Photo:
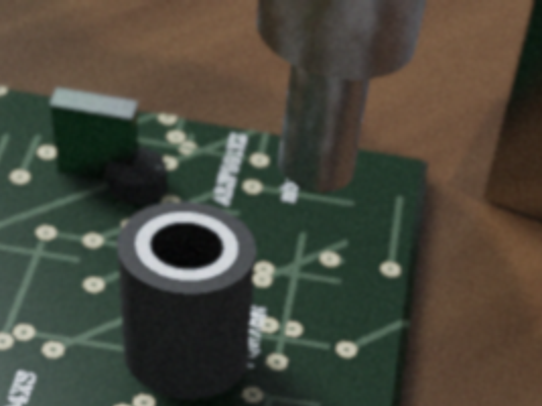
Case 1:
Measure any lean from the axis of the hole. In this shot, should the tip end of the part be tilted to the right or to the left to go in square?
It should be tilted to the right.

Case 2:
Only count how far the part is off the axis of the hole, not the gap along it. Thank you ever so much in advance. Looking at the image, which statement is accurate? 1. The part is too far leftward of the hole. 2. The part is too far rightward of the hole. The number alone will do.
2

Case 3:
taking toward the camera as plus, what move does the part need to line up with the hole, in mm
-5 mm

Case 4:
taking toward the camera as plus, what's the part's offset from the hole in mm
+5 mm
